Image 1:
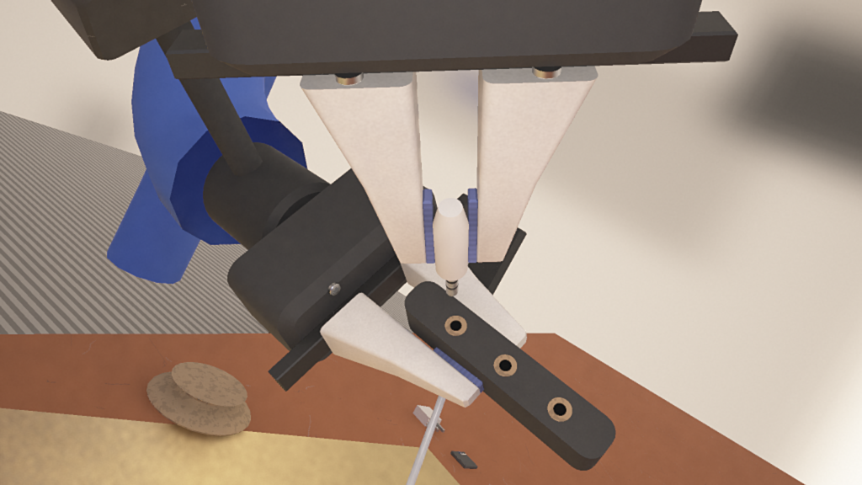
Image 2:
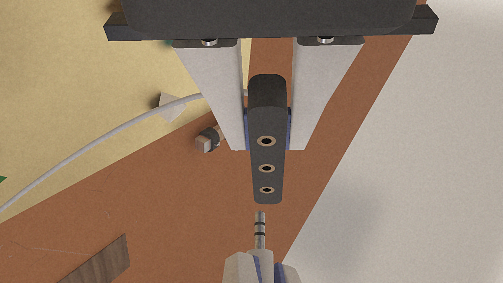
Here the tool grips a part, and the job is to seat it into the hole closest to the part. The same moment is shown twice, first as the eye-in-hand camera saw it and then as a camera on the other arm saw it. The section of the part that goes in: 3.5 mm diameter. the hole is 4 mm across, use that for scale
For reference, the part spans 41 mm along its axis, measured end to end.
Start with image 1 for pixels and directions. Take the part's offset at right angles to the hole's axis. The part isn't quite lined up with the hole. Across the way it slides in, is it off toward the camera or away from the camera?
toward
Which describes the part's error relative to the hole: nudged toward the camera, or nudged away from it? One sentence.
It's nudged toward the camera.
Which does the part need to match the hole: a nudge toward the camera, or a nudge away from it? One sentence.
It needs a nudge away from the camera.
